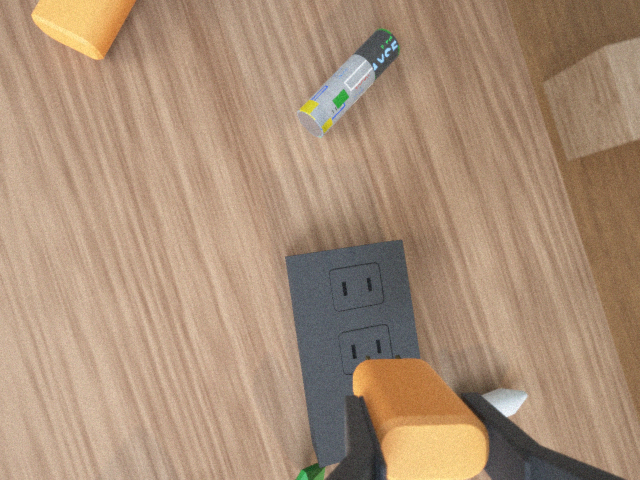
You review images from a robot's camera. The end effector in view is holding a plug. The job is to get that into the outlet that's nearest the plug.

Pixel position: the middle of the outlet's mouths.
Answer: [366, 349]
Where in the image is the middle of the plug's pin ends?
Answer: [381, 362]
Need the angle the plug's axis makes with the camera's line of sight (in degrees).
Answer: 24°
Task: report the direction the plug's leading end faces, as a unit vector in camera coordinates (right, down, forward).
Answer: [-0.04, -0.03, 1.00]
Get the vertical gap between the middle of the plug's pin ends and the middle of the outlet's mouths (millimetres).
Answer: 20.7 mm
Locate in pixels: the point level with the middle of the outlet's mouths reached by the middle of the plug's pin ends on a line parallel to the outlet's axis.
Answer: [366, 349]
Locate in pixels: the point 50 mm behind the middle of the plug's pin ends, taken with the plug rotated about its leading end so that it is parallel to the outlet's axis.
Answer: [444, 412]
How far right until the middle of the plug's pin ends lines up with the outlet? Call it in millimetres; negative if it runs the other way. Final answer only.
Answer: 0.0
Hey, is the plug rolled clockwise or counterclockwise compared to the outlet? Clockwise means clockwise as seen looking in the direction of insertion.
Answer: Clockwise
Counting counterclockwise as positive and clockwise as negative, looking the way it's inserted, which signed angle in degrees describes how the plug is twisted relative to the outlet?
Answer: -8°
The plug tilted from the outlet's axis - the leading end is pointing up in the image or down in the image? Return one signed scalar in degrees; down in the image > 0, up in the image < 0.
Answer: -5
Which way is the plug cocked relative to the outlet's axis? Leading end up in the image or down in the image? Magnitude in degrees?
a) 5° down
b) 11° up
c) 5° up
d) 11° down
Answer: c
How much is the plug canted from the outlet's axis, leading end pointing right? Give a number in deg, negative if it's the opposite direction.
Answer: +8
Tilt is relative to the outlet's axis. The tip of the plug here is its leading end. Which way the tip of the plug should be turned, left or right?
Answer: It should be turned to the left.
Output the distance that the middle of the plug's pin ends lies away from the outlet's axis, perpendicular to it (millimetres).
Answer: 0.2 mm
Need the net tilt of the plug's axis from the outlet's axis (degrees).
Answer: 10°
